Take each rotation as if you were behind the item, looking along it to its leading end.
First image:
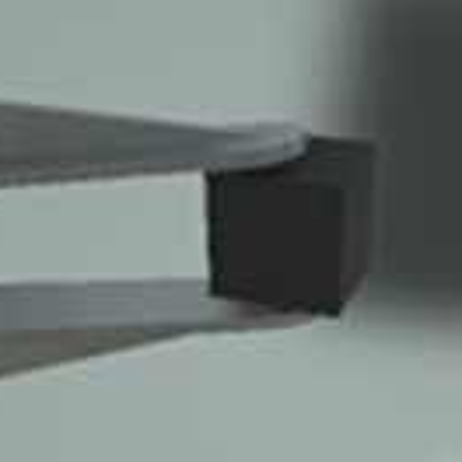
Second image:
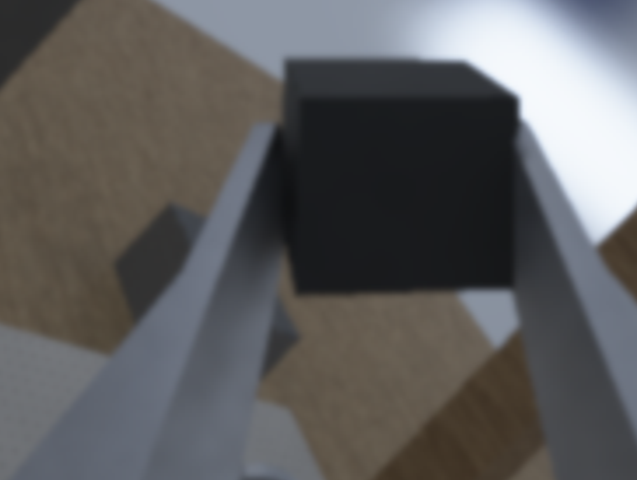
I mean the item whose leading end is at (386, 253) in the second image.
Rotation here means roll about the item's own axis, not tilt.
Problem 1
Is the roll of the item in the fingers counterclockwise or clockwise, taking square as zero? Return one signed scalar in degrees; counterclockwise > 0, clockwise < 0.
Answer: 10

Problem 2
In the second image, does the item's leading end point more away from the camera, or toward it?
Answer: Away
